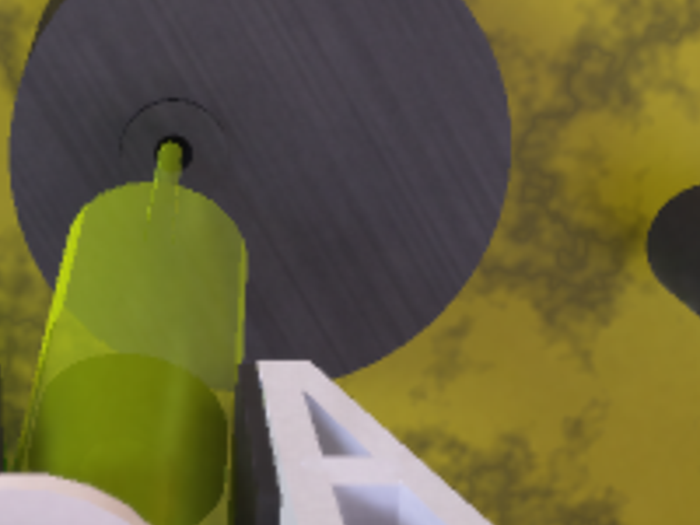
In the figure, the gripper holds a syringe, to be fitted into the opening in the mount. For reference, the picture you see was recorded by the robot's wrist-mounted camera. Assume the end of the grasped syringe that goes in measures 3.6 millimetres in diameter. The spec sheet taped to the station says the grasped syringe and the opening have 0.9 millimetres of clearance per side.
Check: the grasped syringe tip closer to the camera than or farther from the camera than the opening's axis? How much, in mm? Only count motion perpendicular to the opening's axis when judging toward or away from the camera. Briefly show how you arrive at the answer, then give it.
Tip at (170, 151), opening at (173, 153)
Gap along the axis ≈ 2.5 mm
Pushed straight in, it lands at (169, 146)
Its miss has a component of 7.6 px closer to the camera
Scale that way ≈ 7.15 px/mm
Offset = 7.6 / 7.15 = 1.1 mm
=> Closer, 1.1 mm
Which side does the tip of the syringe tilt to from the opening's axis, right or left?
Right
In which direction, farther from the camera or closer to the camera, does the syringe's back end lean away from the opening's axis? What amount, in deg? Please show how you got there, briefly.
Tip at (170, 151)
50 mm back along its center line: (132, 421)
If it were straight, that would be at (197, 284)
The difference has a component of 134.4 px farther from the camera
At about 9.53 px/mm, that's 134.4 / 9.53 = 14.1 mm
Its back end leans asin(14.1 / 50) = 16° that way, so its tip points closer to the camera
=> Farther, 16°
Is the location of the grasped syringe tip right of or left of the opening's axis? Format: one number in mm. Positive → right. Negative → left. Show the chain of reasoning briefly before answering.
Tip at (170, 151), opening at (173, 153)
Gap along the axis ≈ 2.5 mm
Pushed straight in, it lands at (169, 146)
Its miss has a component of 2.2 px left
Scale that way ≈ 7.39 px/mm
Offset = 2.2 / 7.39 = 0.3 mm
=> -0.3
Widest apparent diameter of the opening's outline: 39 px
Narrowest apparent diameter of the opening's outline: 37 px
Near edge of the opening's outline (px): (169, 135)
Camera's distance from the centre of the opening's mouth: 17.8 cm
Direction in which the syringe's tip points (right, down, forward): [0.12, -0.50, 0.86]
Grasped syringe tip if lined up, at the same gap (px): (174, 158)
